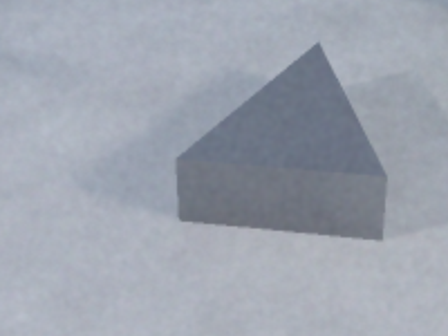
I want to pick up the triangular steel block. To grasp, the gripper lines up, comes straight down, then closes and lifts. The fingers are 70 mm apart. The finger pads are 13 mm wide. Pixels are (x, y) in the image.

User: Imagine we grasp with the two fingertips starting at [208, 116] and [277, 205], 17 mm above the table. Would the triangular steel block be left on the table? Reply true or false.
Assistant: true
